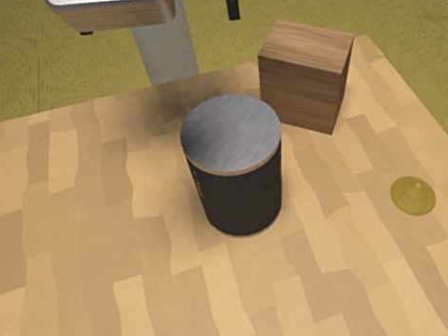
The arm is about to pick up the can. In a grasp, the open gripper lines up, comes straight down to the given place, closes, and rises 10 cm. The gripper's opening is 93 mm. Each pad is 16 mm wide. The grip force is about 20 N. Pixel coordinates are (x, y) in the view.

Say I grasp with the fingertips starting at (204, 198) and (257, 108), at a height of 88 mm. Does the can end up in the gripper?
Yes.
